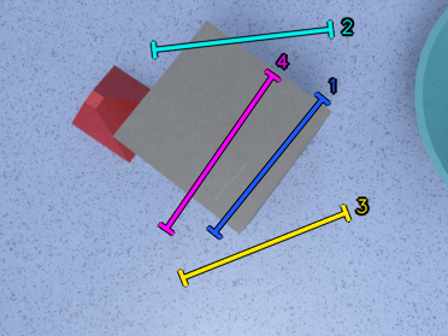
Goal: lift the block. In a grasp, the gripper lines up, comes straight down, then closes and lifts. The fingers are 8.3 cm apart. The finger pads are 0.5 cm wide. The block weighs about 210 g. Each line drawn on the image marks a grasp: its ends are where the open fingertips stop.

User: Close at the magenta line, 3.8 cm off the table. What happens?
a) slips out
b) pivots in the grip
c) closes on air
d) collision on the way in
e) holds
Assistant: e
